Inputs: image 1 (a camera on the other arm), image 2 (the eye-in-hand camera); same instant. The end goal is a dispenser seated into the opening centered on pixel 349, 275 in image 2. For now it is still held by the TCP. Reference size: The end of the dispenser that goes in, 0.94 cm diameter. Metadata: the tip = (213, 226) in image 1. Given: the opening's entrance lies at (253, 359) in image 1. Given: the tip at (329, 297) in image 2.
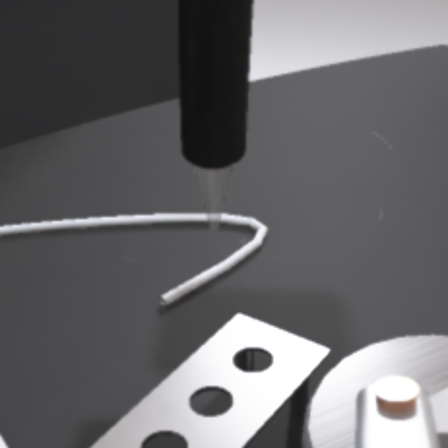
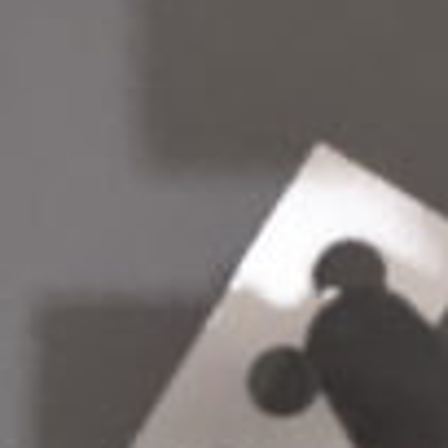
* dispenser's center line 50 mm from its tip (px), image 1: (215, 20)
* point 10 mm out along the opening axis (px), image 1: (252, 328)
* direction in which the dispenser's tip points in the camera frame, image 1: [-0.11, 0.61, 0.79]
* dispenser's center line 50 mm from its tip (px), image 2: (428, 430)
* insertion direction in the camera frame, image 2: [0.05, -0.11, 0.99]
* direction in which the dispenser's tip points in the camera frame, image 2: [0.00, -0.35, 0.94]
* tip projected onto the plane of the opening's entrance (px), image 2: (293, 300)
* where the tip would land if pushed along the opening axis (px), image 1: (220, 368)
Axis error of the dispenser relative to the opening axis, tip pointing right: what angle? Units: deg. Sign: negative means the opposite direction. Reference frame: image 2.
-3
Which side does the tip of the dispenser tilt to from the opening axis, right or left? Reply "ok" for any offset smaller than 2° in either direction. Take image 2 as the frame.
left
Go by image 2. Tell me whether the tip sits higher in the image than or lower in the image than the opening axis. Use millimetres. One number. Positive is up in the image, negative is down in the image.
-4
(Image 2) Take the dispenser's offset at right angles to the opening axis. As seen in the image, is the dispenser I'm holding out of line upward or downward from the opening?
downward
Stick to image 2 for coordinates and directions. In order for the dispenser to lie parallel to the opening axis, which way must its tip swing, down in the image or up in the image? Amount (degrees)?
down, 14°
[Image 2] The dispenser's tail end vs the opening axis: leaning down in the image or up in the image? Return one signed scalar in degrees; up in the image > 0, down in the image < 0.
-14
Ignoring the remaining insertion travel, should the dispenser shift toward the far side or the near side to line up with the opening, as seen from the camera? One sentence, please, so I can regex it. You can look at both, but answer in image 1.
It should shift toward the far side.
